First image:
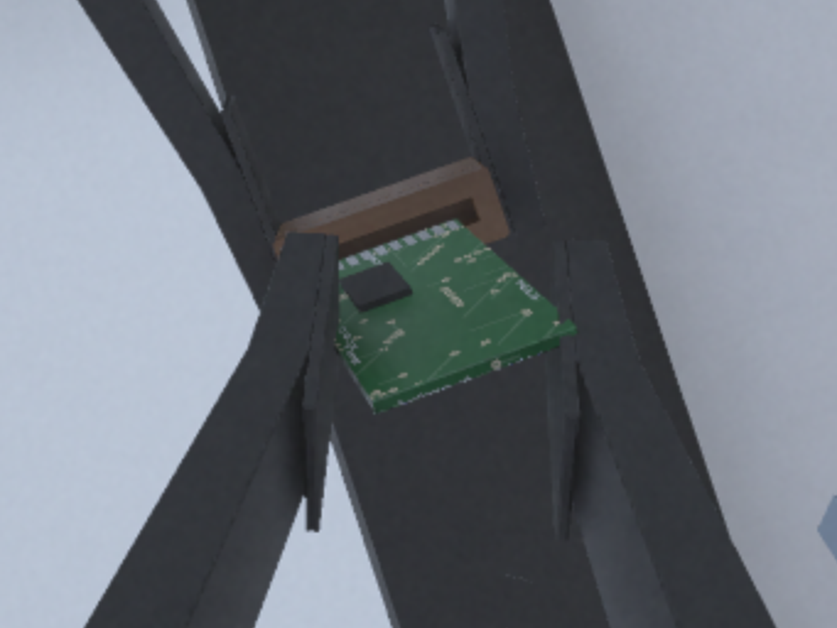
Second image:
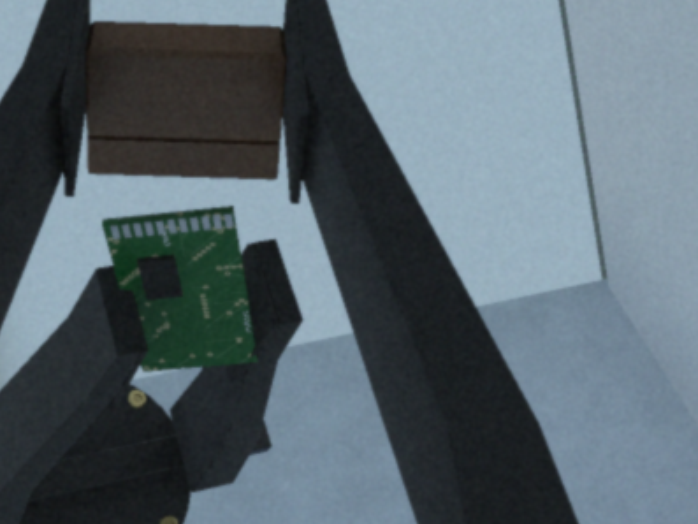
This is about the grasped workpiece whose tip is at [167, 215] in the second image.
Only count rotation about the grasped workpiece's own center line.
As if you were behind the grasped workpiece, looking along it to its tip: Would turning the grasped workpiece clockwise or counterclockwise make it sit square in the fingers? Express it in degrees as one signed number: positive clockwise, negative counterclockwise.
17
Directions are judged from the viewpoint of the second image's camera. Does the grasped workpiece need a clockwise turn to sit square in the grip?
No
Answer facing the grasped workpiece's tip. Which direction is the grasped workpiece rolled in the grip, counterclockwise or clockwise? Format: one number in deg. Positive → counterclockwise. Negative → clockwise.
-17
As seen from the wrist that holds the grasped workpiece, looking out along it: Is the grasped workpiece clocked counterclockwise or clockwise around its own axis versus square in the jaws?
Counterclockwise
